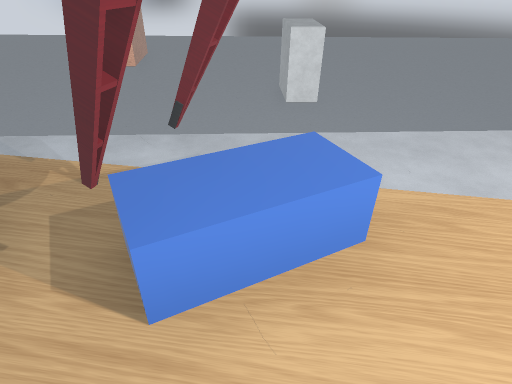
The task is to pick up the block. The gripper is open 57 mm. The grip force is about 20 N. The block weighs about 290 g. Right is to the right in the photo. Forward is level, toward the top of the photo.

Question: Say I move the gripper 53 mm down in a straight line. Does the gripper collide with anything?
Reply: Yes
